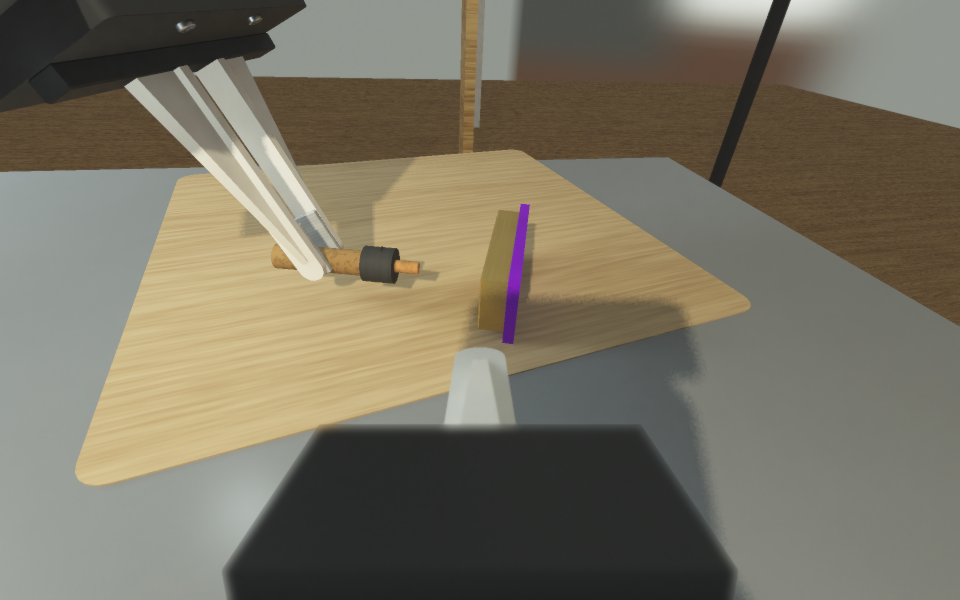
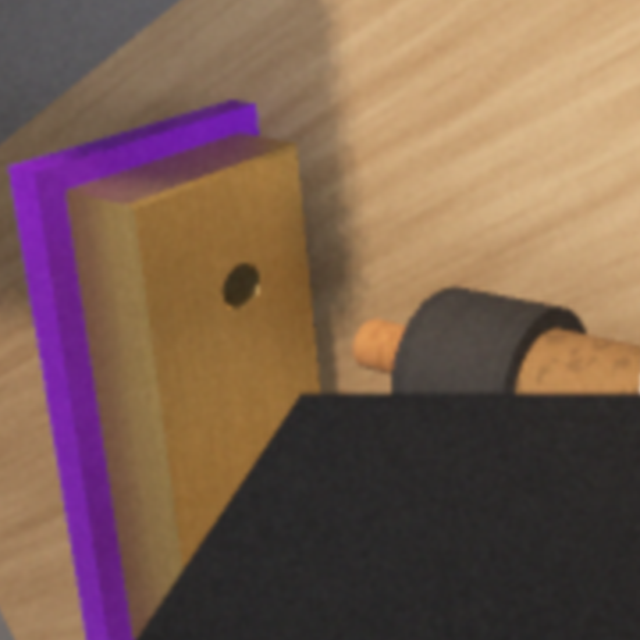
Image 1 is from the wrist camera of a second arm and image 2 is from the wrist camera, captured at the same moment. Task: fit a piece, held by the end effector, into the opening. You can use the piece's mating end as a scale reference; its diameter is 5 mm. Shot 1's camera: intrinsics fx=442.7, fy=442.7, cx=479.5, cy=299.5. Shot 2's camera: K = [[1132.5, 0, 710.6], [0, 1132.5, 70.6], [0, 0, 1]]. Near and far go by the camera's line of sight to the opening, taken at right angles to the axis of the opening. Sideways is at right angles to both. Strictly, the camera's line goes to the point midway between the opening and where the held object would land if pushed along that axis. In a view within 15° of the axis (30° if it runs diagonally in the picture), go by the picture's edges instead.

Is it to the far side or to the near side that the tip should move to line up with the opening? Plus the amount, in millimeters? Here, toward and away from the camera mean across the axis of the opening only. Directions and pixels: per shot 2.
far side, 7 mm
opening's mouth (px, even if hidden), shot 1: (483, 286)
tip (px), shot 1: (418, 268)
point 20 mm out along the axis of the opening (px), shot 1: (435, 281)
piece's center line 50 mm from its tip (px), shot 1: (297, 257)
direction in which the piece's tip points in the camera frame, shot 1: [0.99, 0.09, -0.05]
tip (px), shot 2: (370, 343)
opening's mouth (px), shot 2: (241, 285)
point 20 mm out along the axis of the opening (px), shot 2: (371, 321)
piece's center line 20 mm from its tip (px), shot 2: (531, 380)
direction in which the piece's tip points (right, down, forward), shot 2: [-0.89, -0.07, 0.45]
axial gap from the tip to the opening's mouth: 26 mm
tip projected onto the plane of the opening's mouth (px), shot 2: (190, 291)
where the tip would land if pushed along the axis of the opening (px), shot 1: (483, 275)

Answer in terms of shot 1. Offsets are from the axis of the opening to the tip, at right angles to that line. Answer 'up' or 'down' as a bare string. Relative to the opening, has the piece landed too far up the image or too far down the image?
up

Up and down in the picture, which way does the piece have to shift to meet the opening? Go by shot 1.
Down

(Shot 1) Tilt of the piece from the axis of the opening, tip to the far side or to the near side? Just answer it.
far side
